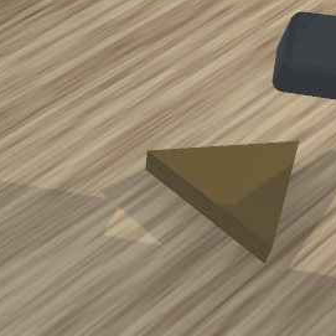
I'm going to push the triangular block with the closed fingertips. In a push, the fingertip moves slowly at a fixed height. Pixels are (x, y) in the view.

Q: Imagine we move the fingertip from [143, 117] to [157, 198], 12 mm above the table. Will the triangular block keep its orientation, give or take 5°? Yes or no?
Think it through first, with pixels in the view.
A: In the view, it goes mostly down.
The center of mass is at [235, 186]. Projected to the push's height, it's at [236, 182].
The push's line passes left of the center of mass.
Pushing down, left of the center of mass, turns it counterclockwise.
Answer: No
